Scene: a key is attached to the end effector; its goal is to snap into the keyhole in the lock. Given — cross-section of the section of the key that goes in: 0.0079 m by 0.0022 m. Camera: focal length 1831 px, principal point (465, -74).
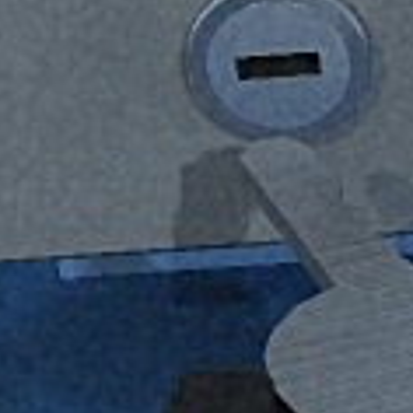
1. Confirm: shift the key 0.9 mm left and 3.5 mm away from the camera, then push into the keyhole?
Not yet. That move goes the wrong way. Swing the key's tail end 21 degrees left and 13 degrees away from the camera, pivoting on its tip. Roll it 6 degrees counterclockwise, as seen from its tail end. Move the key 0.9 mm left and 3.5 mm towards the camera. Then push it straight in.

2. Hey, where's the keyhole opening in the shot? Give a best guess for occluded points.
(278, 65)

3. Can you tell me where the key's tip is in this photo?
(271, 148)

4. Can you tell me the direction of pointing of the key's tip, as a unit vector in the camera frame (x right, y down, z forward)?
[-0.39, -0.25, 0.89]

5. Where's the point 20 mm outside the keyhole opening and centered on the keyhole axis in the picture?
(255, 173)

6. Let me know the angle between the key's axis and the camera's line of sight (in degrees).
28 degrees

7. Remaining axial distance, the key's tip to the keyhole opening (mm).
9.6 mm

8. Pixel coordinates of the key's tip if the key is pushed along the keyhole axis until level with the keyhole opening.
(281, 98)

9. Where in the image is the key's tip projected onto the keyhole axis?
(268, 114)
